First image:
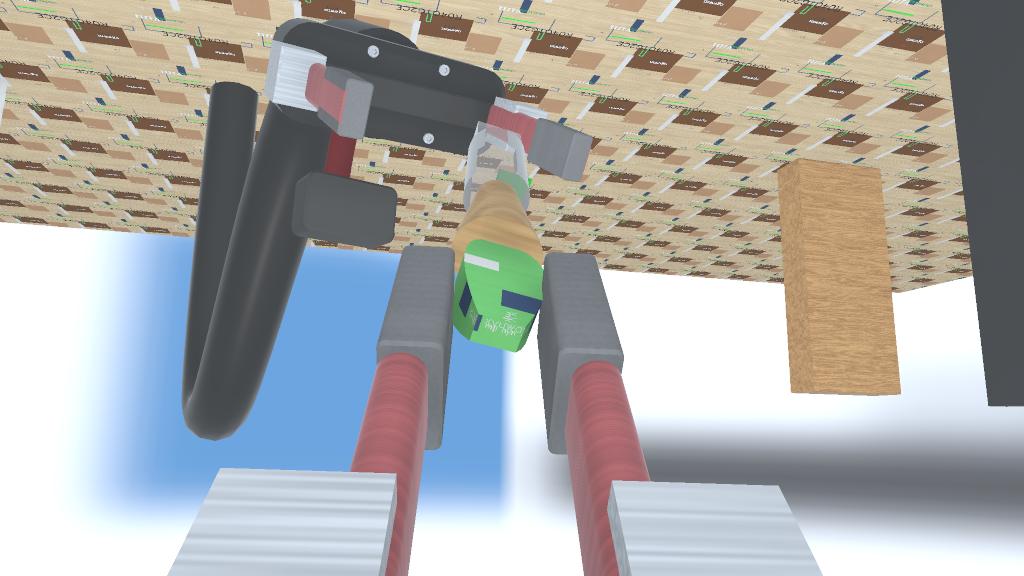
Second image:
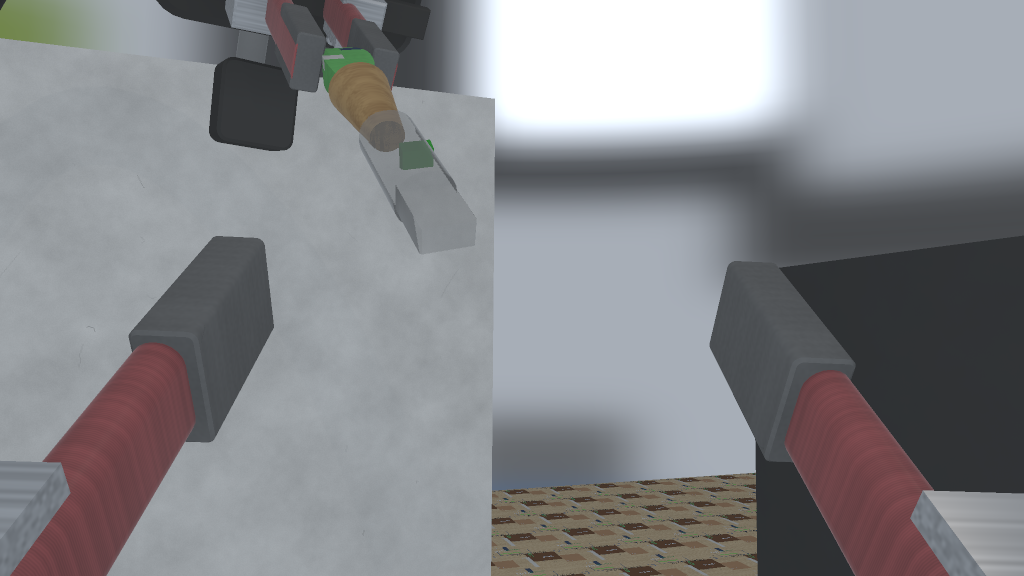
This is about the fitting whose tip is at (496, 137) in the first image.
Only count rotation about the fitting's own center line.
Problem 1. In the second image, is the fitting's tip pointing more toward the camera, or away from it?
toward

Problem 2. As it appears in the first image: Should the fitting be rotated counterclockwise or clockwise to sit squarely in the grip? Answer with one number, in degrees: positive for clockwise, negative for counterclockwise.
-14.5

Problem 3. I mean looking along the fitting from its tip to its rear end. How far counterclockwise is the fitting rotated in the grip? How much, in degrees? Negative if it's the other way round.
14.5

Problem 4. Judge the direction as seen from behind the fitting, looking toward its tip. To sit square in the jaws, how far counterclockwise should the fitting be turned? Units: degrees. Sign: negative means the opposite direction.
14.5

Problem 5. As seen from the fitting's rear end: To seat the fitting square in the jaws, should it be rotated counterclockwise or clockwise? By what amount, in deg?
counterclockwise, 14.5 deg
